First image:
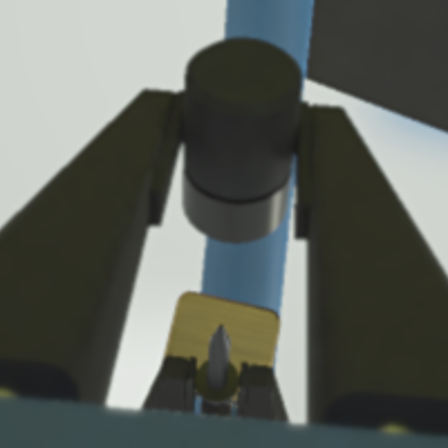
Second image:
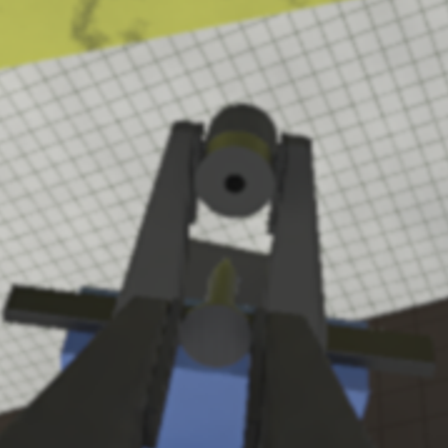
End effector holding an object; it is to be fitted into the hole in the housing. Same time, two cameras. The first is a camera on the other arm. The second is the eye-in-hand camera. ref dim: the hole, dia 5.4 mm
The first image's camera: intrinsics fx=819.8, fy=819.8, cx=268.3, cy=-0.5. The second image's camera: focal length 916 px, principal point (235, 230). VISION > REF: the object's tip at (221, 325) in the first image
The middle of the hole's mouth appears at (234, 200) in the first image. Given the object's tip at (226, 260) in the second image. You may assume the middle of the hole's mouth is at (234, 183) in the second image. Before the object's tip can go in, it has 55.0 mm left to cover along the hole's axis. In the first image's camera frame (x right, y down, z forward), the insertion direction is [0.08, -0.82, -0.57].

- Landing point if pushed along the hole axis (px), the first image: (233, 154)
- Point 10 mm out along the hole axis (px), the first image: (231, 236)
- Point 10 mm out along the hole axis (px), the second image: (231, 202)
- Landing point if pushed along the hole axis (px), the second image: (245, 140)
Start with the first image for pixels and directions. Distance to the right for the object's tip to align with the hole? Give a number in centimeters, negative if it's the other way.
0.08
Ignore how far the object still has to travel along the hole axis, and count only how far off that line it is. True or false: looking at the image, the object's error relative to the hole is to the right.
False
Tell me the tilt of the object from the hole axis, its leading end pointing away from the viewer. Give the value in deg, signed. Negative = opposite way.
-4
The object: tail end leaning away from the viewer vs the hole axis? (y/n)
Yes
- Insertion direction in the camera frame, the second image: [0.07, -0.47, 0.88]
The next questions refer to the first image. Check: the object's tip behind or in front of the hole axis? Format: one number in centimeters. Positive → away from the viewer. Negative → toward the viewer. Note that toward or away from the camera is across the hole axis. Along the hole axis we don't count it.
1.12
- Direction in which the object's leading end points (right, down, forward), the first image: [0.08, -0.78, -0.63]
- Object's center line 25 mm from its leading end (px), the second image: (216, 332)
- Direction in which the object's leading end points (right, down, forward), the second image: [0.06, -0.41, 0.91]
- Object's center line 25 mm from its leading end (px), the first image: (217, 379)
